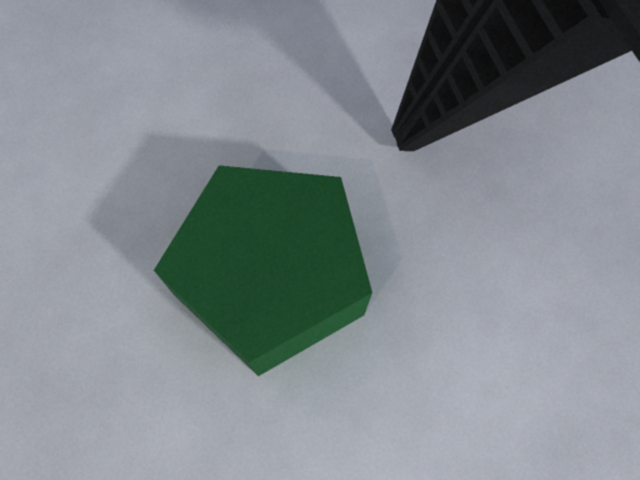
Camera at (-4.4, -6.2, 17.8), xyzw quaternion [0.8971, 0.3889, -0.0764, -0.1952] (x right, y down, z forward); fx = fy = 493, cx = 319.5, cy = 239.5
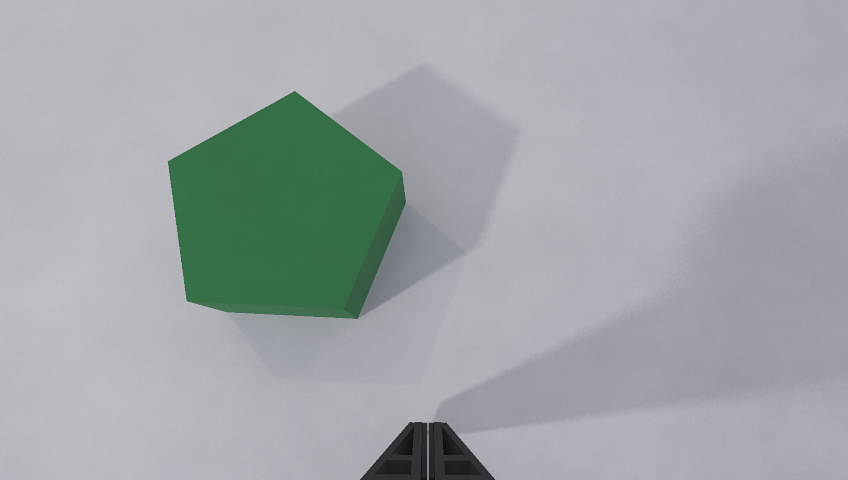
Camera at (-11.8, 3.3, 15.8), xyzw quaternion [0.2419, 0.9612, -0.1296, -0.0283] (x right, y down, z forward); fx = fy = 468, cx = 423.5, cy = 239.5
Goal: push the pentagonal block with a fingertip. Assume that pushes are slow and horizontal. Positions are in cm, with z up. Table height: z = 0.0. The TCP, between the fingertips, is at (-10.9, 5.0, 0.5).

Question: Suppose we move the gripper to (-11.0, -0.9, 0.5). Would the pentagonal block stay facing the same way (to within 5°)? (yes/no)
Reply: yes
